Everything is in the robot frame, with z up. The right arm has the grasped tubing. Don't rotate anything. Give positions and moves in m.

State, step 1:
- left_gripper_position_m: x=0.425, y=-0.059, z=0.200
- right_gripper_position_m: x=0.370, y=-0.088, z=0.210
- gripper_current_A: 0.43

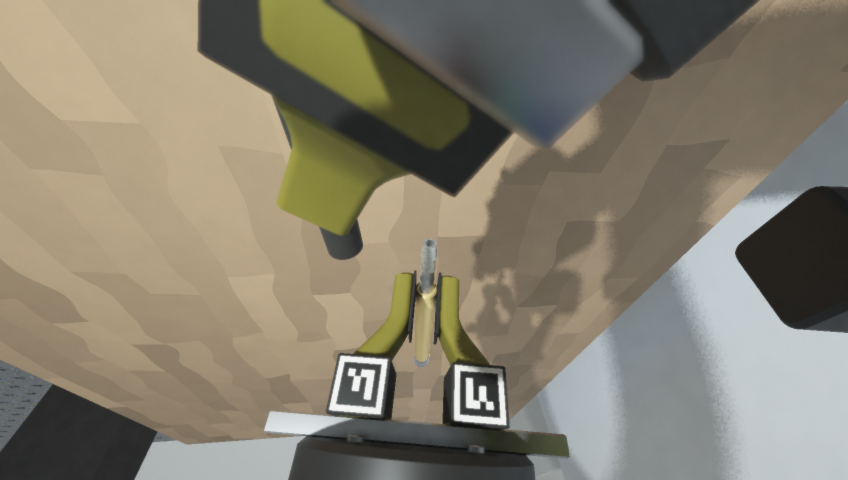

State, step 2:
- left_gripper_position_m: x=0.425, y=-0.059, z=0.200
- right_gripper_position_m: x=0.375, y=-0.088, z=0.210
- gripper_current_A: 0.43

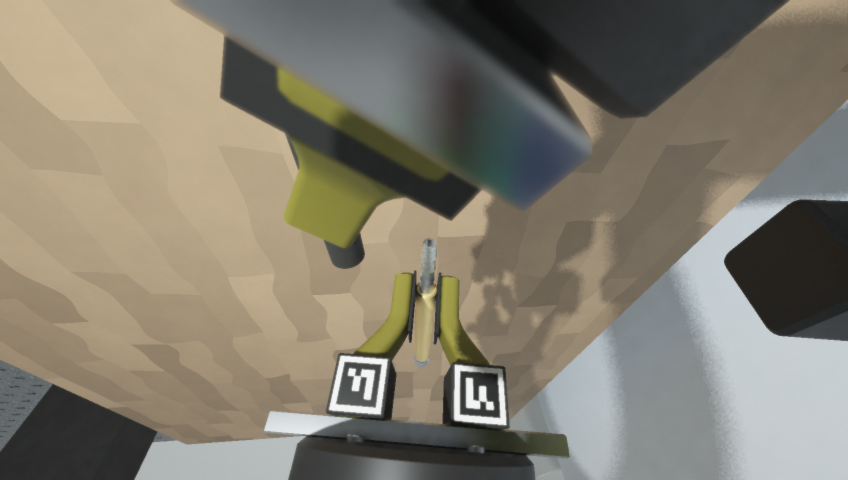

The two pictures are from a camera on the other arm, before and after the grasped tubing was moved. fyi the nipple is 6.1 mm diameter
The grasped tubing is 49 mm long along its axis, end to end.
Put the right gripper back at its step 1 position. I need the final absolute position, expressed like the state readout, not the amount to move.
x=0.370, y=-0.088, z=0.210
